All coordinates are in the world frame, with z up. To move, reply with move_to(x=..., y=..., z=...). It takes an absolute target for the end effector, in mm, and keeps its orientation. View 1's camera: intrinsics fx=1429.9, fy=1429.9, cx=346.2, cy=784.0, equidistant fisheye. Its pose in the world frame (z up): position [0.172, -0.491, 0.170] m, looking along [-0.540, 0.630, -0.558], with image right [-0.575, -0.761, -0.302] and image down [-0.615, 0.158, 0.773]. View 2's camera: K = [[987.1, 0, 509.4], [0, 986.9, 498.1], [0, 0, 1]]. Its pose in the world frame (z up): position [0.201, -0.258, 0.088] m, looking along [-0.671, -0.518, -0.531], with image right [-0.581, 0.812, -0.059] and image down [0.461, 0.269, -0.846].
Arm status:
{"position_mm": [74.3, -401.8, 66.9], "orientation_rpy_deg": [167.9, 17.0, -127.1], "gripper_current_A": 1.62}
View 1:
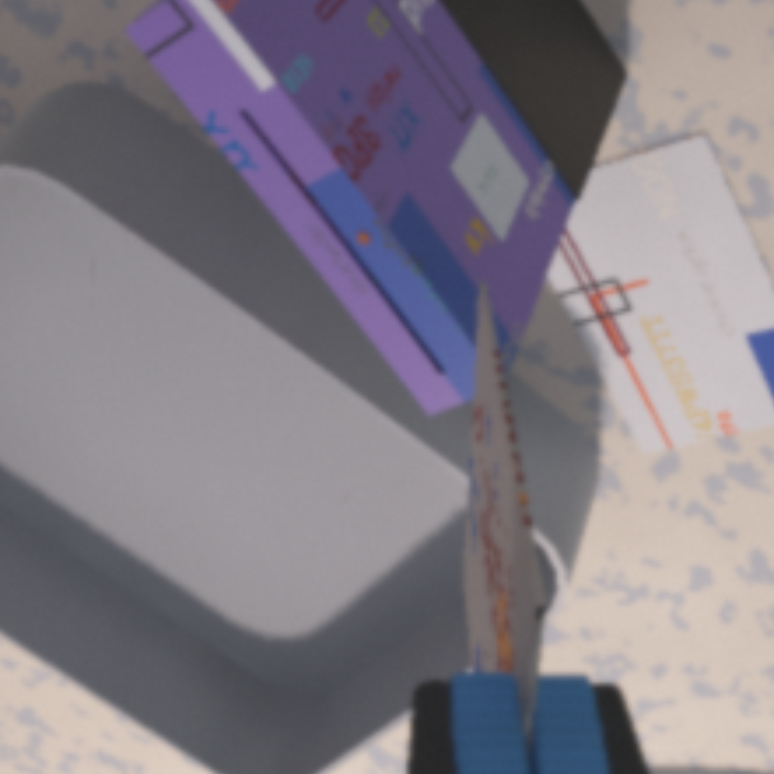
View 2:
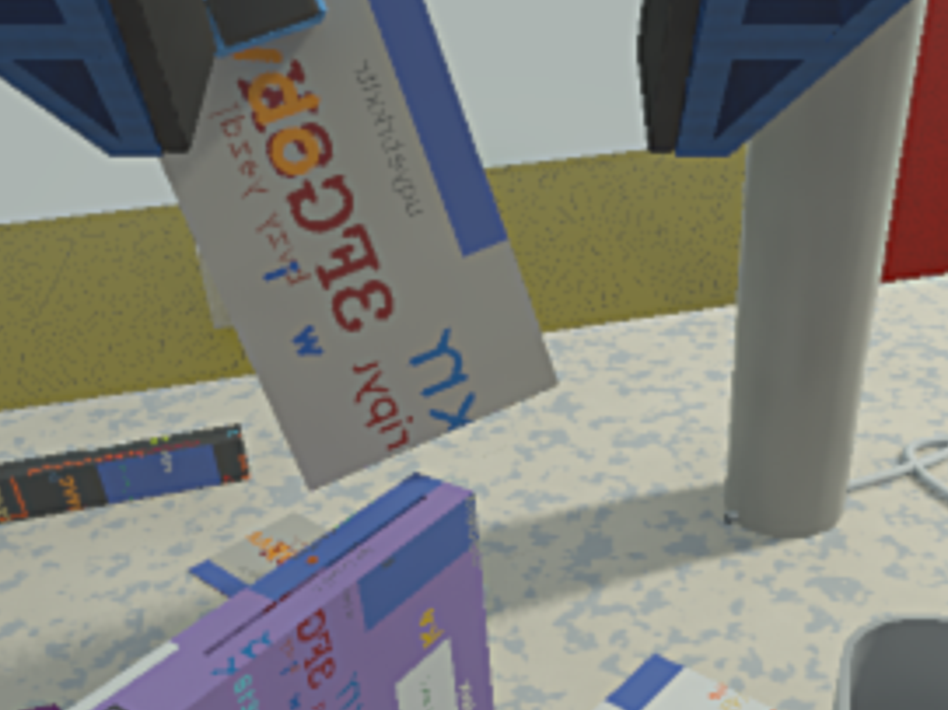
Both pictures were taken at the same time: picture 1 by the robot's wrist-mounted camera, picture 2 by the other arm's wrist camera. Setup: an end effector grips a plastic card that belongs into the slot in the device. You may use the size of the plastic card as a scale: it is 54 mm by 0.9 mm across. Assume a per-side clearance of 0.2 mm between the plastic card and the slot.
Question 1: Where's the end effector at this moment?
[74.3, -401.8, 66.9]

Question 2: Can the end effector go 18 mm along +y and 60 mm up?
move_to(x=74.3, y=-383.8, z=126.9)

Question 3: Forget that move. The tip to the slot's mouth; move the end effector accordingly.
move_to(x=110.0, y=-398.9, z=58.8)
